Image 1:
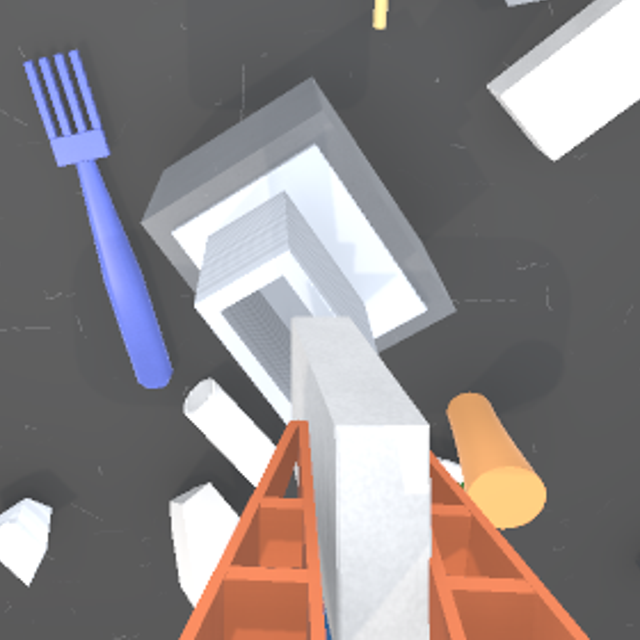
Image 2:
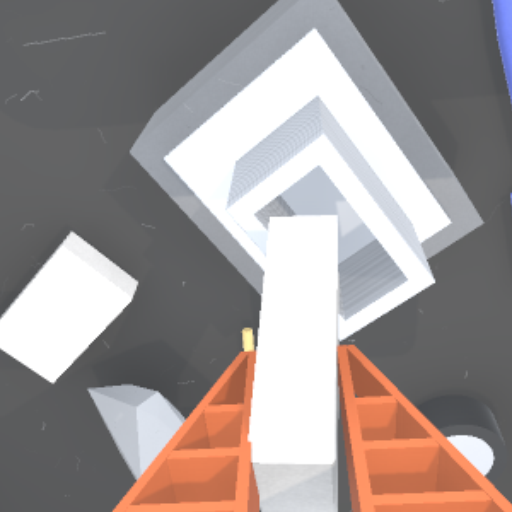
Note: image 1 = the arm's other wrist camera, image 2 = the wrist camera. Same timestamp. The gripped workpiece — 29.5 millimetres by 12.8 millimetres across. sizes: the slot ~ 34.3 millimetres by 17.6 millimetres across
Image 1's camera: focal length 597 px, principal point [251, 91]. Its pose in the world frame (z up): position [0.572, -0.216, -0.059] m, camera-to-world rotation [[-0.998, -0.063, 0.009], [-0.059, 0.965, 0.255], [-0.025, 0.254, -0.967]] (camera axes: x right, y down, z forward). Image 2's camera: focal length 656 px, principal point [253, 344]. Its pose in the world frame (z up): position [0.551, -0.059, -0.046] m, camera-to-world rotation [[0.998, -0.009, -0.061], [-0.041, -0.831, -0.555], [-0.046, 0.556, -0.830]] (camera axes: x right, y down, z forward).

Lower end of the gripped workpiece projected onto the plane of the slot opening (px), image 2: [306, 245]
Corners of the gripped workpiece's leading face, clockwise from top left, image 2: [272, 217], [334, 215], [336, 310], [284, 310]
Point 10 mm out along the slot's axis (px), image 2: [335, 268]
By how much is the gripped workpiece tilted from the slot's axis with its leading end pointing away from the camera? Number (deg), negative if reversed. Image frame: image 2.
-20
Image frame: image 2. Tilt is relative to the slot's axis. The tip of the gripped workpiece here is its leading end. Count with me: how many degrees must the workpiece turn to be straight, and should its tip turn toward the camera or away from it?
20 degrees, away from the camera.
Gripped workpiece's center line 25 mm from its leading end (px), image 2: [302, 366]
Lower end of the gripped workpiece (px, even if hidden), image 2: [307, 267]
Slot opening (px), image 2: [333, 248]
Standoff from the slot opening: 11 mm
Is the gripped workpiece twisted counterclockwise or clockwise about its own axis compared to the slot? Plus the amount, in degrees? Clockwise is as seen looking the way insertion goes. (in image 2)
34° clockwise
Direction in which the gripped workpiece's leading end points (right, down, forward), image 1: [-0.05, 0.09, 0.99]
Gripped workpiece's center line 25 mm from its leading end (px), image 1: [343, 442]
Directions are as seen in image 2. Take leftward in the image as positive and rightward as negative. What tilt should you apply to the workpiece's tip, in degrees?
5°
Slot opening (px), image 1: [291, 347]
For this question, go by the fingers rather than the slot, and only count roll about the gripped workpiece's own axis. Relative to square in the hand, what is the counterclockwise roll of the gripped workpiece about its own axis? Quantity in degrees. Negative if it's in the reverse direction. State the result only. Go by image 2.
1
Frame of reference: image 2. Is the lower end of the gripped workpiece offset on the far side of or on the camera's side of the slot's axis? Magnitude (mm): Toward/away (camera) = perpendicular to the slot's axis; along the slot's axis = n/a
1 mm to the camera's side
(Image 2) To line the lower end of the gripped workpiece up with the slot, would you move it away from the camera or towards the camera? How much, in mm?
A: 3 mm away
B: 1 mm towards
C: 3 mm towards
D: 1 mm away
D
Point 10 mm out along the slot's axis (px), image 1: [293, 377]
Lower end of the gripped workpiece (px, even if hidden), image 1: [320, 385]
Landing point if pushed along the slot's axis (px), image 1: [316, 352]
